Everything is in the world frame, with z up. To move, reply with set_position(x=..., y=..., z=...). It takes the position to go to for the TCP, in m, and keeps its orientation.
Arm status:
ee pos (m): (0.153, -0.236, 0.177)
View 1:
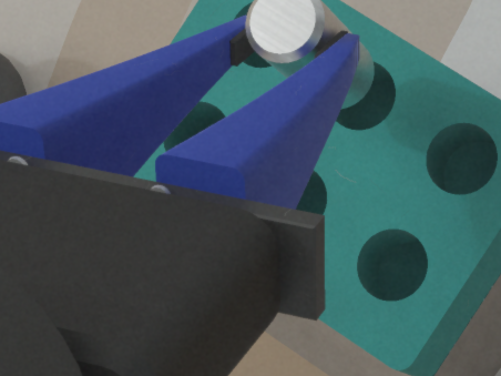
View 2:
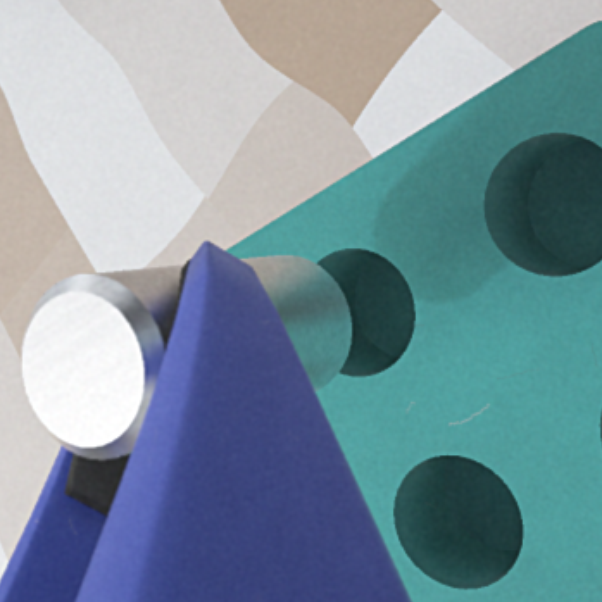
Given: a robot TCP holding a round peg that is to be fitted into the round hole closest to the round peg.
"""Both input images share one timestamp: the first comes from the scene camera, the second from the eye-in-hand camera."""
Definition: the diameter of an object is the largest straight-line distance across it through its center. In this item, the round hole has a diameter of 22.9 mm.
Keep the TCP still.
set_position(x=0.153, y=-0.236, z=0.177)
